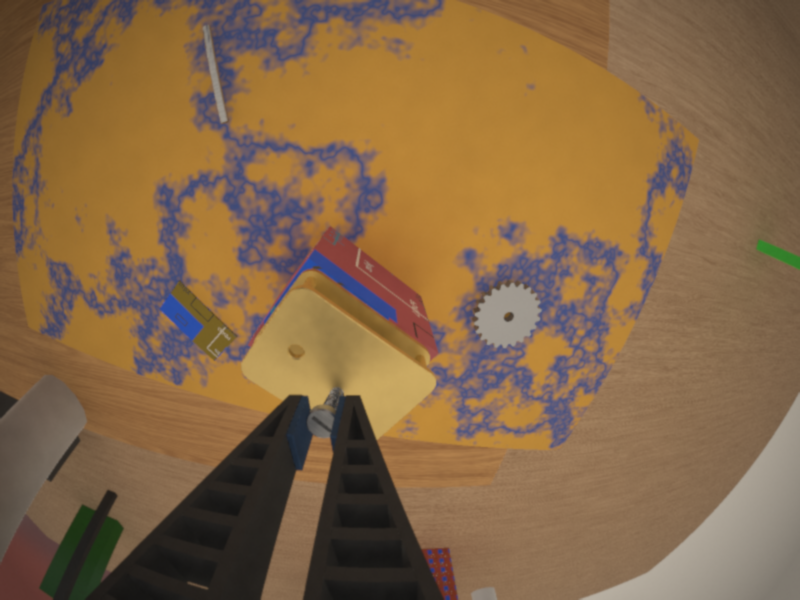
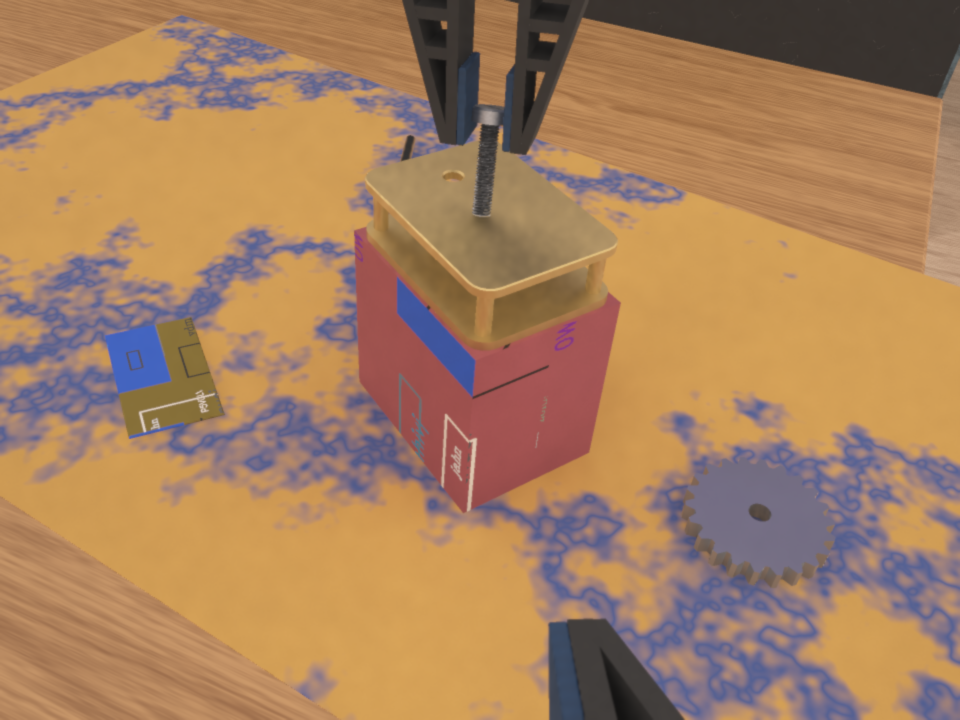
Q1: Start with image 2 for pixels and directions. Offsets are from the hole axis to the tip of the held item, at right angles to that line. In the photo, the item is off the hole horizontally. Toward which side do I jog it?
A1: The left side
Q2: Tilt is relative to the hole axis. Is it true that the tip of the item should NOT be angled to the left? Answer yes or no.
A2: yes
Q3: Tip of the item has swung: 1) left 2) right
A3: 1
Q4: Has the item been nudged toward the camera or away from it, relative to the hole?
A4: Toward it
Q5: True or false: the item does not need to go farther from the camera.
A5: False
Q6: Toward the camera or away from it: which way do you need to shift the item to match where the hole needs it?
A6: Away
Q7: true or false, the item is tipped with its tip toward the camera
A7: true
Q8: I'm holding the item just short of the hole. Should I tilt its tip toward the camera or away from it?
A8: Away from the camera.
